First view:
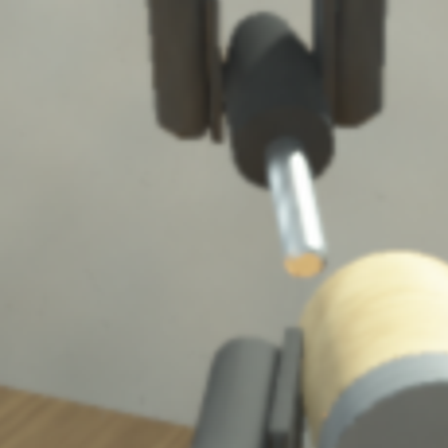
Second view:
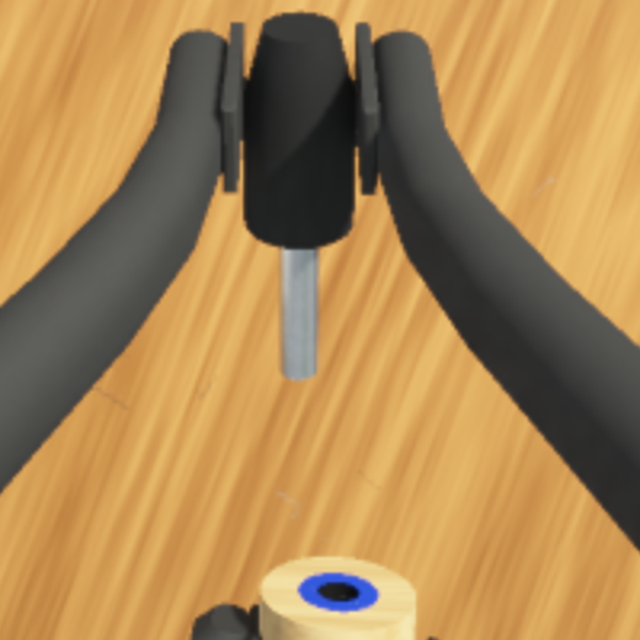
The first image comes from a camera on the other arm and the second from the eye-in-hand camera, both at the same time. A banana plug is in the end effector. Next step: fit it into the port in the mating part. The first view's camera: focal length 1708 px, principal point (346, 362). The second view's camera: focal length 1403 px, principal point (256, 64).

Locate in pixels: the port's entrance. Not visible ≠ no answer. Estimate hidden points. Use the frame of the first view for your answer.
(392, 344)
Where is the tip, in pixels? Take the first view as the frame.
(307, 265)
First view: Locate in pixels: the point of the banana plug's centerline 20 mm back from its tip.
(281, 137)
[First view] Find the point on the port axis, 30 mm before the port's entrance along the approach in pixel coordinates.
(352, 220)
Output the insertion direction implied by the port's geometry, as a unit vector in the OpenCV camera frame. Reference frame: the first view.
[0.10, 0.41, -0.91]
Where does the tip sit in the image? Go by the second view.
(298, 372)
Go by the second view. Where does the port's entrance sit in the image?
(338, 592)
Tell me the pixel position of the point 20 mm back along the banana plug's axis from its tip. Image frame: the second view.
(299, 201)
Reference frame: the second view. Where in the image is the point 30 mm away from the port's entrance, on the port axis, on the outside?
(353, 304)
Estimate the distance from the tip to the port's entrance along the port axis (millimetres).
22.3
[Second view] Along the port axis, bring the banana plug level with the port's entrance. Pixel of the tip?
(288, 583)
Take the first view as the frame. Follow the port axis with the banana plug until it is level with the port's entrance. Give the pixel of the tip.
(330, 364)
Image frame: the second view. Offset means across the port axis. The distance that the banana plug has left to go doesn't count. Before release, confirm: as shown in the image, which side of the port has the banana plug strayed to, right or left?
Left
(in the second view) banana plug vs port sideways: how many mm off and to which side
5.2 mm, left
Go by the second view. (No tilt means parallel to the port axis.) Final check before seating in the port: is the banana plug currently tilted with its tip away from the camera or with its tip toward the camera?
It is tilted with its tip 19° away from the camera.
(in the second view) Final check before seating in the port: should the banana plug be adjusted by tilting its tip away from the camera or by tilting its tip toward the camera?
It should be adjusted by tilting its tip 19° toward the camera.
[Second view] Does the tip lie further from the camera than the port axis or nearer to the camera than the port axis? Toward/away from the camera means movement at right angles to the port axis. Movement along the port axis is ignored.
further
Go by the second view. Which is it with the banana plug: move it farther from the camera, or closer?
Move it closer to the camera, 1.2 mm.
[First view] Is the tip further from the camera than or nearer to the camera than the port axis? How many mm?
0.2 mm further
